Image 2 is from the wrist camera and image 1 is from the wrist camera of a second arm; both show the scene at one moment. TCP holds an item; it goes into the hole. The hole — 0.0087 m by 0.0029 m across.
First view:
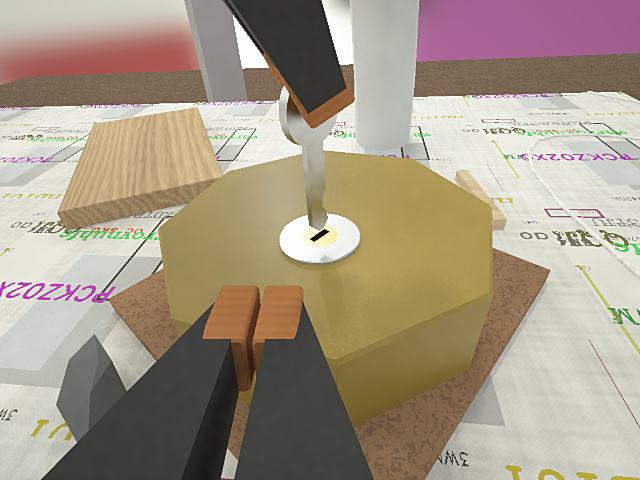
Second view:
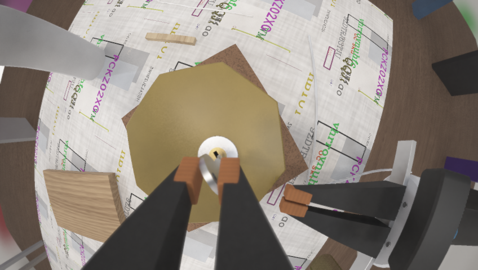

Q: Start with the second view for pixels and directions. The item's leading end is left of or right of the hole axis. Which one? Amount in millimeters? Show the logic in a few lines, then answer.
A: Leading end at (221, 159), hole at (217, 156)
Gap along the axis ≈ 5.9 mm
Pushed straight in, it lands at (222, 157)
Its miss has a component of 4.9 px right
Scale that way ≈ 1.32 px/mm
Offset = 4.9 / 1.32 = 3.7 mm
=> 3.7 mm right
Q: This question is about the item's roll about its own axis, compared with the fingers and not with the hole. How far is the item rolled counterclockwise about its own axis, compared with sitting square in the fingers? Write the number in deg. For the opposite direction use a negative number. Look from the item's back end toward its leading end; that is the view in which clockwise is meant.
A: 30
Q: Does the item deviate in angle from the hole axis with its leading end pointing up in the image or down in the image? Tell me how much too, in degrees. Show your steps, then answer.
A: Leading end at (221, 159)
50 mm back along its center line: (211, 178)
If it were straight, that would be at (211, 178)
The difference has a component of 0.0 px down in the image
At about 2.14 px/mm, that's 0.0 / 2.14 = 0.0 mm
Its back end leans asin(0.0 / 50) = 0° that way
=> 0 deg
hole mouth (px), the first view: (319, 235)
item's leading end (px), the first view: (319, 228)
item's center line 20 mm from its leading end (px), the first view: (315, 178)
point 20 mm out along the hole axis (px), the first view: (316, 188)
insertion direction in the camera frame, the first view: [0.06, 0.80, 0.60]
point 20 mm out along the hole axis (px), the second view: (213, 161)
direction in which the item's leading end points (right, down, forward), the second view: [0.00, -0.04, 1.00]
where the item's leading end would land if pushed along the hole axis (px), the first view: (320, 241)
